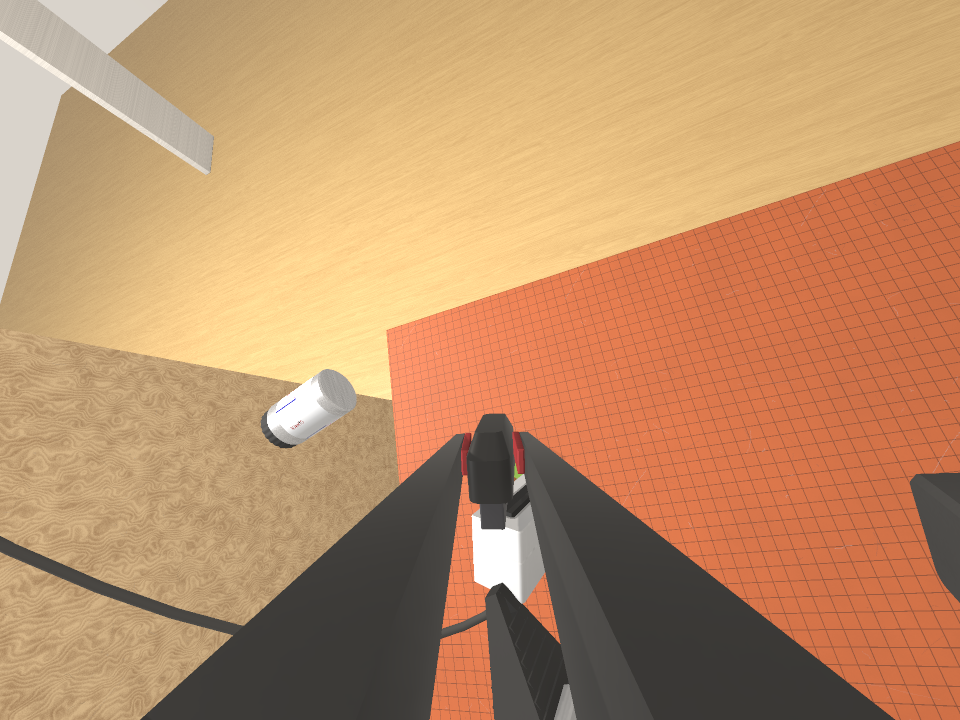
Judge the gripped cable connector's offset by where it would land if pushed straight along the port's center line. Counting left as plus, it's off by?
10.1 mm
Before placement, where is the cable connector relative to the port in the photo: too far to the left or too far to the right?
It's too far to the left.
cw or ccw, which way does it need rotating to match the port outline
cw
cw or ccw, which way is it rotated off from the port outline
ccw
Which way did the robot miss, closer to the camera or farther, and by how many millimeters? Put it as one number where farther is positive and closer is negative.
-15.1 mm
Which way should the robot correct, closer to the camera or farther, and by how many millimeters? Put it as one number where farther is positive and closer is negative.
+15.1 mm
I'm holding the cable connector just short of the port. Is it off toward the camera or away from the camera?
It's off toward the camera.
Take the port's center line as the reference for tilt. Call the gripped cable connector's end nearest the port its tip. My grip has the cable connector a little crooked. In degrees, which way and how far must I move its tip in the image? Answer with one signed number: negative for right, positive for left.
2°
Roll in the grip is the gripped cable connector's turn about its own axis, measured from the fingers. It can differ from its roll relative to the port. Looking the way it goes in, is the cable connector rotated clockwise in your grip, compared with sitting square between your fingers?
Yes
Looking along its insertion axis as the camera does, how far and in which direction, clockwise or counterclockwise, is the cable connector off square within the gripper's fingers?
It's 6° clockwise off square in the fingers.
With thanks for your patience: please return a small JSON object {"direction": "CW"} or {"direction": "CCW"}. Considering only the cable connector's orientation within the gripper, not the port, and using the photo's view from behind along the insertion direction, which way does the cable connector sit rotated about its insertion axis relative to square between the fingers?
{"direction": "CW"}
